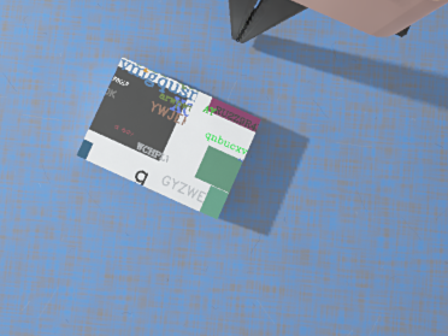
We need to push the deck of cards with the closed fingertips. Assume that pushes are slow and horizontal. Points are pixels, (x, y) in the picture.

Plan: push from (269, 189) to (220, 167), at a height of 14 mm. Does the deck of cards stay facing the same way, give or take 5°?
Yes.
